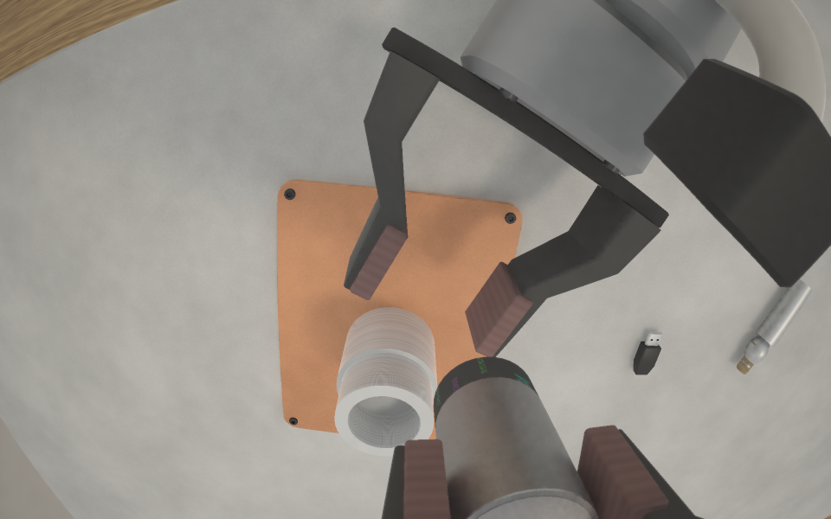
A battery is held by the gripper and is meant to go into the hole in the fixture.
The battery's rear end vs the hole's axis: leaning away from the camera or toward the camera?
Toward
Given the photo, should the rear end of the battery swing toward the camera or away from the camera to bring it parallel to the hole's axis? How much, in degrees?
11° away
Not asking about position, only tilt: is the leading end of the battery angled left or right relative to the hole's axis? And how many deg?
1° left
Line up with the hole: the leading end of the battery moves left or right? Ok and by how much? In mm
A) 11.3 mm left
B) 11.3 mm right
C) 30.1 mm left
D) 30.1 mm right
C
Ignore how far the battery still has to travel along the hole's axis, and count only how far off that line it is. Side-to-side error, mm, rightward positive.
30.1 mm
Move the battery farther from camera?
Yes
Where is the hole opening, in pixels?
(383, 423)
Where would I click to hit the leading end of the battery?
(484, 401)
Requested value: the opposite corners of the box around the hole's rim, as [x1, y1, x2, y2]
[347, 396, 420, 448]
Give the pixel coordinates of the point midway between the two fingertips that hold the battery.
(510, 486)
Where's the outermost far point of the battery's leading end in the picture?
(482, 442)
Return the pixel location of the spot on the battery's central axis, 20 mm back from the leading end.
(497, 446)
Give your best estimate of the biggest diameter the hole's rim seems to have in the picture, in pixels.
73
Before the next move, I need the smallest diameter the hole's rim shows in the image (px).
51
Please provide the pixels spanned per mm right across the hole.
2.8
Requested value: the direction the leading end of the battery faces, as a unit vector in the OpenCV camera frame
[-0.03, -0.21, 0.98]
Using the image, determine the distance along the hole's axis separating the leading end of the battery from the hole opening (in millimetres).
33.8
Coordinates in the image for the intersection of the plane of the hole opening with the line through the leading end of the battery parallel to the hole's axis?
(470, 331)
